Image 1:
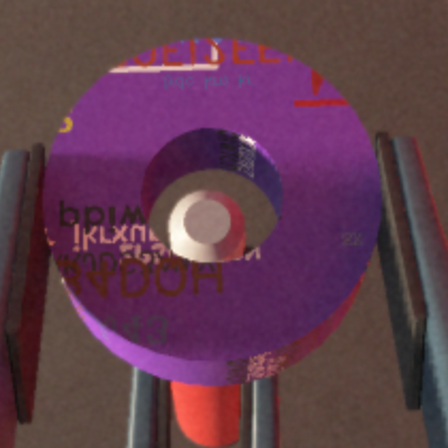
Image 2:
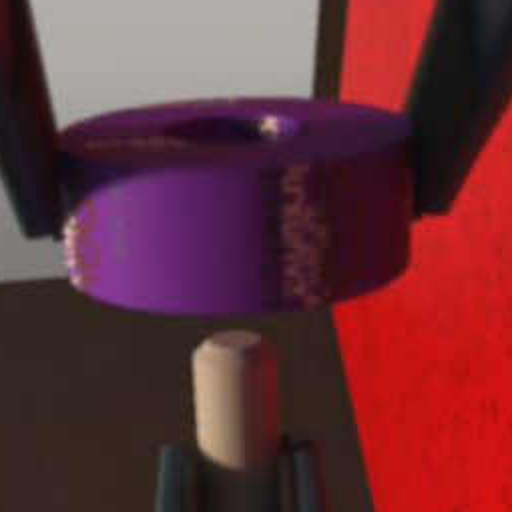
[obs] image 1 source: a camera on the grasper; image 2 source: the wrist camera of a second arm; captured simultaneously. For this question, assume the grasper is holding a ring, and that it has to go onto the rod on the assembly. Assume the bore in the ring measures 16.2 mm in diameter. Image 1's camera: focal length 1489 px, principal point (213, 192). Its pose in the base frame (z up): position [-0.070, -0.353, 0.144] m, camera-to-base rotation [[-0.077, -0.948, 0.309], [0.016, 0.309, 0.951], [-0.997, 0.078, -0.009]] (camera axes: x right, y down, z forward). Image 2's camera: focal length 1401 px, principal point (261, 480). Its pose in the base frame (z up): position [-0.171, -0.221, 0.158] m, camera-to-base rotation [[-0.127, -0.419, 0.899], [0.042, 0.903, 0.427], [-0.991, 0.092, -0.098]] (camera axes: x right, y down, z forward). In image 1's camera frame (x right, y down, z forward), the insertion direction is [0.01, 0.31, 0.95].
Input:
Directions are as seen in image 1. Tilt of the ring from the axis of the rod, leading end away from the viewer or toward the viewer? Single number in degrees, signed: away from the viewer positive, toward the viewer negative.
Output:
0

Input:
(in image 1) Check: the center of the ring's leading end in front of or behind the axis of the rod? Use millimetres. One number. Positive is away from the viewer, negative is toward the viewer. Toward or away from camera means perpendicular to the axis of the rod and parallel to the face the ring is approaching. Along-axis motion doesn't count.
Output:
-5

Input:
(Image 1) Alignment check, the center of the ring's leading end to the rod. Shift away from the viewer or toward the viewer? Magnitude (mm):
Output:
5 mm away
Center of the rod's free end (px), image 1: (206, 221)
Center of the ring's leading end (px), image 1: (212, 231)
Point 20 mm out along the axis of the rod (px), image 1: (204, 172)
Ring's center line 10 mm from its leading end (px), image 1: (212, 207)
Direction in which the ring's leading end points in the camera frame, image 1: [0.01, 0.31, 0.95]
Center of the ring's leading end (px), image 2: (239, 262)
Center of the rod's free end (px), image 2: (234, 339)
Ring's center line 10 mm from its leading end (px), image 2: (235, 174)
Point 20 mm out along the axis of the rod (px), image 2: (226, 172)
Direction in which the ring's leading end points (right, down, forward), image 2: [0.03, 0.90, 0.43]
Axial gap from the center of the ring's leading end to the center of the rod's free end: 11 mm
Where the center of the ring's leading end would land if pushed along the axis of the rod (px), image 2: (243, 351)
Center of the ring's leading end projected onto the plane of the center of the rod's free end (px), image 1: (213, 255)
